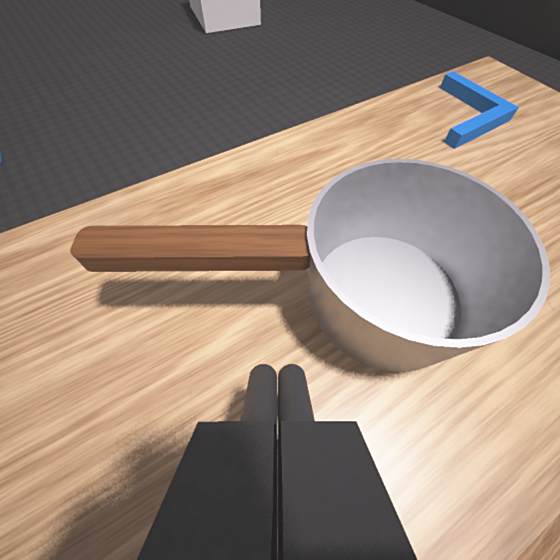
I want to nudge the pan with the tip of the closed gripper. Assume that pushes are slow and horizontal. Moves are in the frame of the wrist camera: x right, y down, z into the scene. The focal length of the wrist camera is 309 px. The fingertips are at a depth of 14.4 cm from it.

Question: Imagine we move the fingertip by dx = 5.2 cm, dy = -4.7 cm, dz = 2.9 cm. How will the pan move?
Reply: It slides along with almost no turn.
